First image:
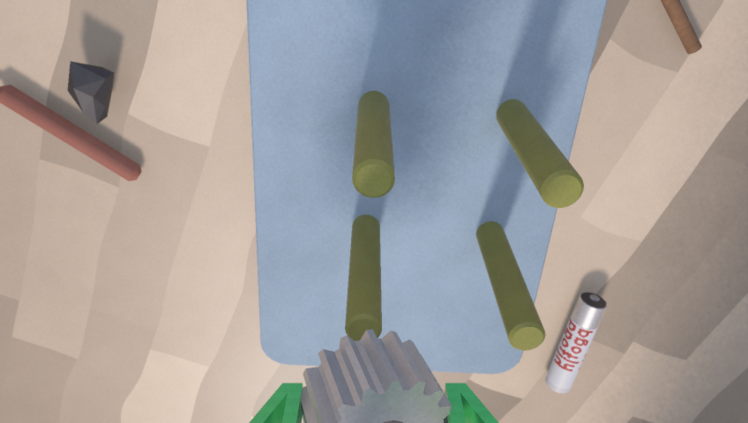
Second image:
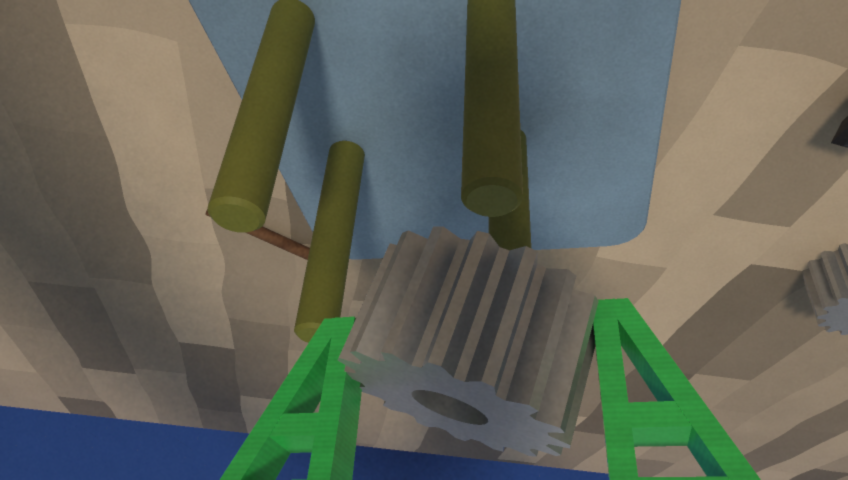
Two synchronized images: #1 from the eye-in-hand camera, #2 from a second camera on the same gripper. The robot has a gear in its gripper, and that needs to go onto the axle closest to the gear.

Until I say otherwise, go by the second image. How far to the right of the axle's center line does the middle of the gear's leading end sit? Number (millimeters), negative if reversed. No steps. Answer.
-0.3

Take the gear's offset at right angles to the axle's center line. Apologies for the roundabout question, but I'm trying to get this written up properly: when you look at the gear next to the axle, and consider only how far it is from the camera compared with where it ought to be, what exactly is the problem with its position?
It's too close to the camera

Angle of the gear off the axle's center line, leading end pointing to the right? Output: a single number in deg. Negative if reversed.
17

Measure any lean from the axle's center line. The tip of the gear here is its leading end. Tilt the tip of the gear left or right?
Left

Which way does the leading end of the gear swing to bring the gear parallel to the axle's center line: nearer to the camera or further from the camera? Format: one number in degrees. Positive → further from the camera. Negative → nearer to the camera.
5

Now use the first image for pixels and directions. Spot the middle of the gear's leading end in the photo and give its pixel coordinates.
[362, 383]

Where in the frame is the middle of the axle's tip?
[363, 330]

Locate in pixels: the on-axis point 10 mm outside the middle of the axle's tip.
[362, 356]

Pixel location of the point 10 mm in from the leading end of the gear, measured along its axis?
[375, 413]

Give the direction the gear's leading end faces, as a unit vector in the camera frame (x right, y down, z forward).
[-0.31, -0.41, 0.86]

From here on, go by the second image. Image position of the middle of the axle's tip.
[491, 201]

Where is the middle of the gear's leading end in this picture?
[489, 290]

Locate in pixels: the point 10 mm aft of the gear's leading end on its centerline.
[467, 354]

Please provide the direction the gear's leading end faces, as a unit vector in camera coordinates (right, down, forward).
[0.35, -0.82, 0.45]

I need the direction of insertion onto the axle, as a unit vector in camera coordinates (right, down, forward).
[0.06, -0.81, 0.58]

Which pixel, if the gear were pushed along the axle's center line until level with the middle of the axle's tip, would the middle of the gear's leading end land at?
[489, 195]

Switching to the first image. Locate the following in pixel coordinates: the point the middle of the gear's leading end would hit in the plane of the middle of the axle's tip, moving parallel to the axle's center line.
[363, 335]
